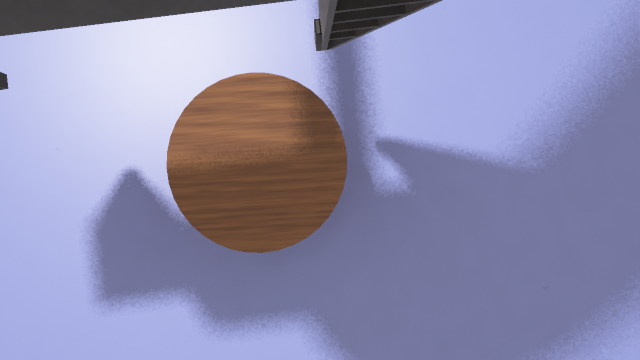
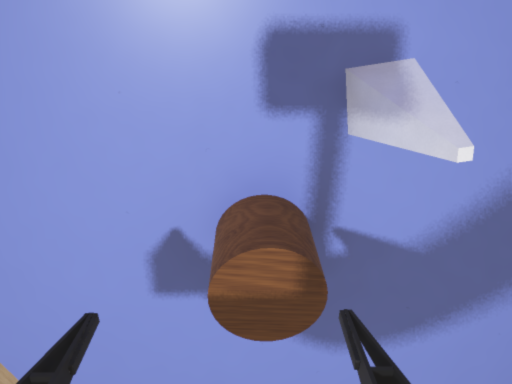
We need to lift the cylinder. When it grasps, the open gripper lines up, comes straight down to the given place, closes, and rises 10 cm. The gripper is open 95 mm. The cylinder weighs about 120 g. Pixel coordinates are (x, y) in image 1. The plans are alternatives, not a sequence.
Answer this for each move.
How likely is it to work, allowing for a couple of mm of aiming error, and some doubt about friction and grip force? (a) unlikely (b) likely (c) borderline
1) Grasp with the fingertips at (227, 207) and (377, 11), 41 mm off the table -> a
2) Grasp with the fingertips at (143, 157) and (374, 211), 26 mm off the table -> b
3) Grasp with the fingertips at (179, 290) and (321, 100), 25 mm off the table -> b
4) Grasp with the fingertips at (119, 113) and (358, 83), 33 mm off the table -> a
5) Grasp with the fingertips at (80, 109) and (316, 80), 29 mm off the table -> a
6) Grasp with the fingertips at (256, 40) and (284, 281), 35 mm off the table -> b
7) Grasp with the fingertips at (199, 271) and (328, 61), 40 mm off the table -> b
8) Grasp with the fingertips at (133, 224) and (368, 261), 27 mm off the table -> a
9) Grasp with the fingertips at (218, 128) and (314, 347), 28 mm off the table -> a
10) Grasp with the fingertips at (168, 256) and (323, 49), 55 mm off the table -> b
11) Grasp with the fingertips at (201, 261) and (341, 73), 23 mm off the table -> b
